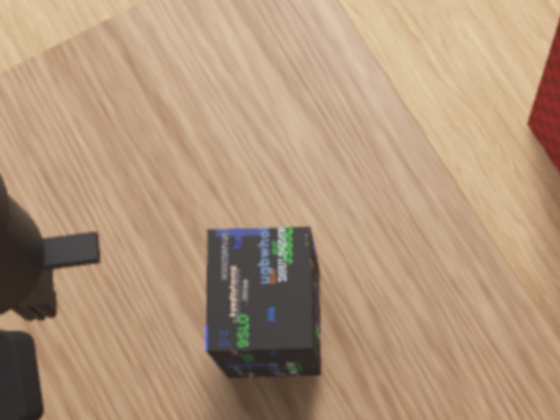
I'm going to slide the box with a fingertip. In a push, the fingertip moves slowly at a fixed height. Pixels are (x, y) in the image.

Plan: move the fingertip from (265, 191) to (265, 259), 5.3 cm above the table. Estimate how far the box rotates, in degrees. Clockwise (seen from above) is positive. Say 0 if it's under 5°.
0
